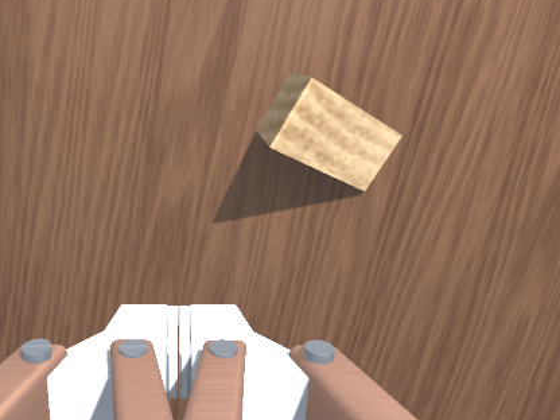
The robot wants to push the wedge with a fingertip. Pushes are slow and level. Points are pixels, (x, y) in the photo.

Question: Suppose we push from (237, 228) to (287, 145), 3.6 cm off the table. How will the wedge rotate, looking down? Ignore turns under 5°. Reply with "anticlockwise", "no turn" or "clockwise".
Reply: clockwise
